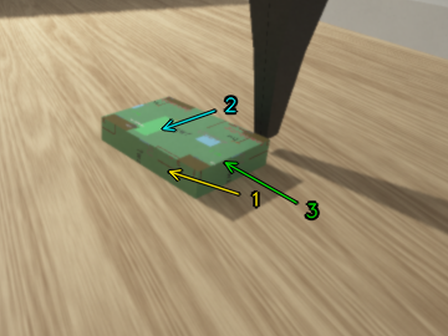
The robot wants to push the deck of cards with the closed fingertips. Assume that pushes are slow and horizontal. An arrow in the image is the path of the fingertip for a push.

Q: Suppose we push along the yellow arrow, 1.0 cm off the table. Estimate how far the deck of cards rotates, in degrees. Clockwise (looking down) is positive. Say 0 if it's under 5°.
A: 18
